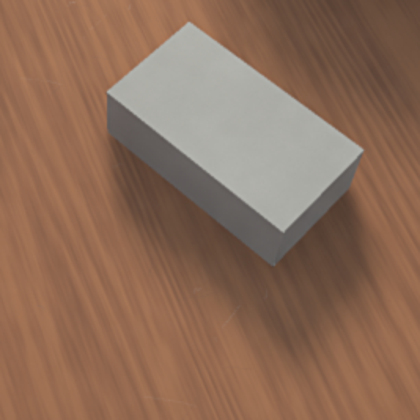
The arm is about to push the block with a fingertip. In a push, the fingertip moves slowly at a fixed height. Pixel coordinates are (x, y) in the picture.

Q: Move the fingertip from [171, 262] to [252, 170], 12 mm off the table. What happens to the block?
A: It slides, and turns counterclockwise by about 30° (seen from above).
